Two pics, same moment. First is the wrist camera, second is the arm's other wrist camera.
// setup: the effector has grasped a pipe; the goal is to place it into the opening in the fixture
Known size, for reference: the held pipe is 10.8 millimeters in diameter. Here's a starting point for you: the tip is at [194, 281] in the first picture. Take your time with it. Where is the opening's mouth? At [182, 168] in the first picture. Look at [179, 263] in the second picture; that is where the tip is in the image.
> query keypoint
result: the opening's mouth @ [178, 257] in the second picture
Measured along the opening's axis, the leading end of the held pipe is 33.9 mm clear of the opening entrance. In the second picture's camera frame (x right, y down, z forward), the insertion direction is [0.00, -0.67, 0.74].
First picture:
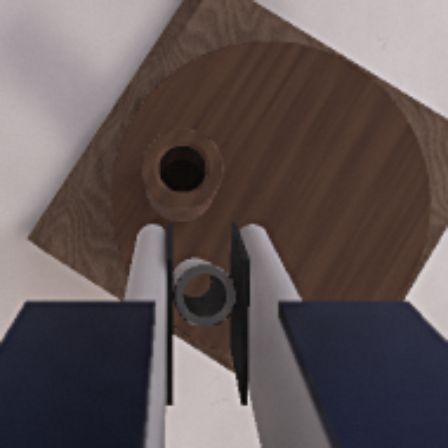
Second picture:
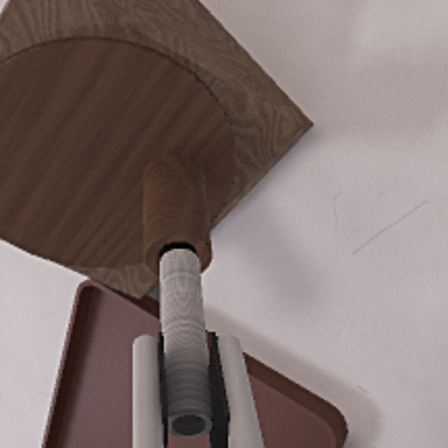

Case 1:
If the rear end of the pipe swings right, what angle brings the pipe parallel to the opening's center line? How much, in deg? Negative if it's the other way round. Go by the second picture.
0

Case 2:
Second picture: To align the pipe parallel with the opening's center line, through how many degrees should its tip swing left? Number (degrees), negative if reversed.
0

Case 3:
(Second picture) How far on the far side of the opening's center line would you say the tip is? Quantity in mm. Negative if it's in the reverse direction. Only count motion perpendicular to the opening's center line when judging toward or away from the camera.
-31.8

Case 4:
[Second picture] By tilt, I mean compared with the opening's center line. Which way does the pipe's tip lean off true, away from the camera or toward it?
Away

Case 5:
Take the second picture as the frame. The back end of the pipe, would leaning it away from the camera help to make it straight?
Yes
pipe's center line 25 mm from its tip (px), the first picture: [198, 287]
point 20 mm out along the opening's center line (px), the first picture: [183, 157]
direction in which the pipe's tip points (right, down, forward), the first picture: [-0.01, 0.07, 1.00]
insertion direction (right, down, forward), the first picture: [0.00, 0.12, 0.99]
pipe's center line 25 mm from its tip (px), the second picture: [183, 332]
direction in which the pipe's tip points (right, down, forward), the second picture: [0.01, -0.63, 0.78]
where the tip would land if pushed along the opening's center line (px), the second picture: [174, 184]
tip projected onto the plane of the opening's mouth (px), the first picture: [191, 282]
